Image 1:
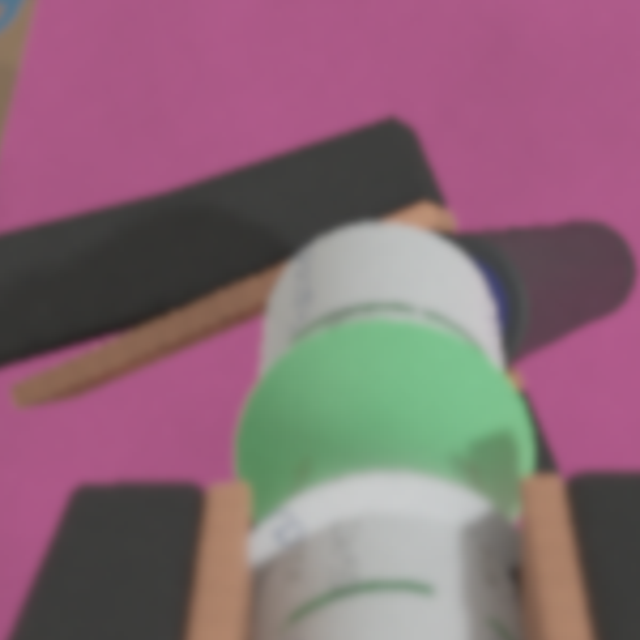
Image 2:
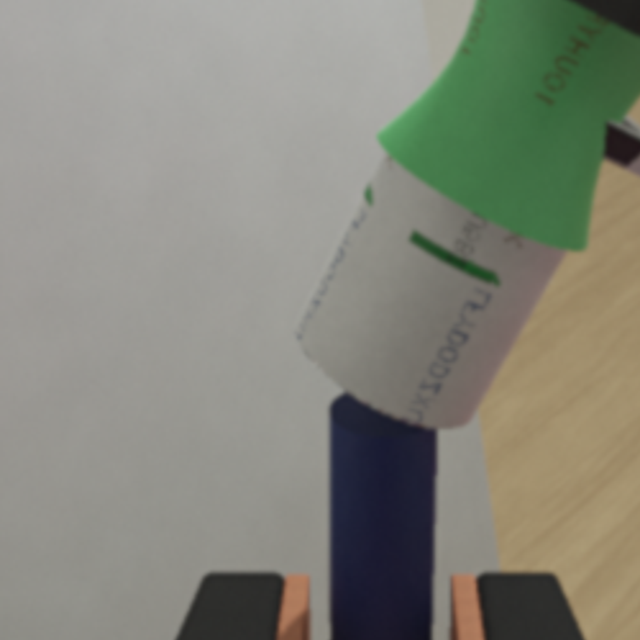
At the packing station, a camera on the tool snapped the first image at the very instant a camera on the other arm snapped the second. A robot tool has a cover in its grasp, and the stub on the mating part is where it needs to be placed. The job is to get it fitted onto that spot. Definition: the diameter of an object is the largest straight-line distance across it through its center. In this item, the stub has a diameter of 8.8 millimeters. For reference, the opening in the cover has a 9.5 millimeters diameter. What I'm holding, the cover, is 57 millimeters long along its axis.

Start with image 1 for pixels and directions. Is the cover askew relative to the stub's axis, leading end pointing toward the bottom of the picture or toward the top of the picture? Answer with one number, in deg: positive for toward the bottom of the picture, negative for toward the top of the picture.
-23
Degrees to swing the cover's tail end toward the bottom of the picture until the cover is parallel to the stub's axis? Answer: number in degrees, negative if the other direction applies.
-23
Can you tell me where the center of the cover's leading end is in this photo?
(380, 329)
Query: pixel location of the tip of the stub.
(391, 326)
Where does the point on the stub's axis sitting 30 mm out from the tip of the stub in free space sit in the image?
(277, 359)
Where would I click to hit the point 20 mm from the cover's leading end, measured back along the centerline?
(384, 487)
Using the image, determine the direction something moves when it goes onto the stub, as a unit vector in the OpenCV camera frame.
[0.22, 0.19, 0.96]
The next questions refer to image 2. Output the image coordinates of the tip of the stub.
(383, 409)
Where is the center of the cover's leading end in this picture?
(383, 370)
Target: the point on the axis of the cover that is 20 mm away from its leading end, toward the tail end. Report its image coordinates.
(504, 148)
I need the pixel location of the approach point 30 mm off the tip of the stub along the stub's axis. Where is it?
(387, 35)
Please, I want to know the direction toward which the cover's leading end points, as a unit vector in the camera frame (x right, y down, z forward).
[-0.45, 0.86, 0.23]
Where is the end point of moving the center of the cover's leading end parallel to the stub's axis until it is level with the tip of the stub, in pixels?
(383, 409)
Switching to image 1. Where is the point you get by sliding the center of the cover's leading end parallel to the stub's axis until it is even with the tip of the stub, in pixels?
(391, 326)
